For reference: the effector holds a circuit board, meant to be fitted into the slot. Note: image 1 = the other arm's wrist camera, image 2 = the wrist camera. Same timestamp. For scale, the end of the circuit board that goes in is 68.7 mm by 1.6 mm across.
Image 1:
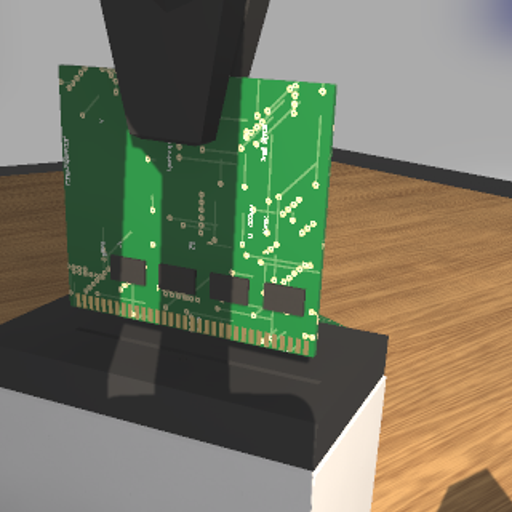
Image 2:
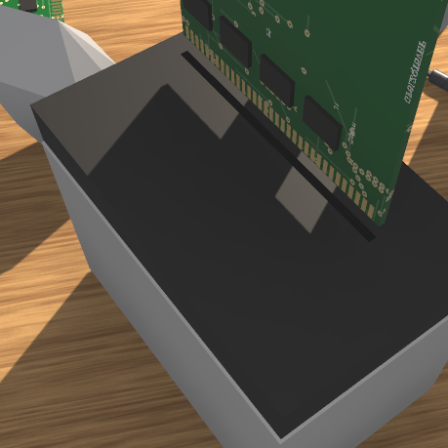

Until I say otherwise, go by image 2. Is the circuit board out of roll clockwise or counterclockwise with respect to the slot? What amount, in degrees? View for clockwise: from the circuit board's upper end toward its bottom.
0°
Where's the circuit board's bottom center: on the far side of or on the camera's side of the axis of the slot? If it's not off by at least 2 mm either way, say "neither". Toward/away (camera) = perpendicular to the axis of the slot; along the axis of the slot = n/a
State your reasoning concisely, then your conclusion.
Image 2: bottom at (274, 120), slot at (270, 137)
Image 1: bottom at (185, 329), slot at (190, 353)
Let g be the gap along the axis, d the offset away from image 2's camera, and s the offset to the right in image 2
s ≈ 1.0 mm
In image 2 it looks 3.6 mm out along the axis: 0.68 g + 0.73 d = 3.6
In image 1 it looks 6.1 mm out along the axis: 0.92 g - 0.37 d - 0.15 s = 6.1
Solving: g = 6.4 mm, d = -1.0 mm
Answer: neither
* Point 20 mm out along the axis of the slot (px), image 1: (191, 277)
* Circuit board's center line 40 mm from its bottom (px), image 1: (186, 167)
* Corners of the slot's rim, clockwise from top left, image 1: (76, 330), (81, 327), (317, 380), (314, 383)
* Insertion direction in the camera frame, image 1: [-0.04, 0.93, 0.37]
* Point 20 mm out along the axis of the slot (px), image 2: (272, 67)
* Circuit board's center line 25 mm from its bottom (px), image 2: (279, 23)
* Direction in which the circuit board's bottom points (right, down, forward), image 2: [-0.01, 0.50, 0.86]
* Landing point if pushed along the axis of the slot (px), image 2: (274, 141)
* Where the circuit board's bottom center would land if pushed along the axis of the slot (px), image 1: (185, 352)
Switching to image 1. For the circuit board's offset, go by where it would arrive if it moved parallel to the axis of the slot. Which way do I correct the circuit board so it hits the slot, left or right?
right
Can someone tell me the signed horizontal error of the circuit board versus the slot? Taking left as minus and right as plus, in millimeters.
-1.3 mm
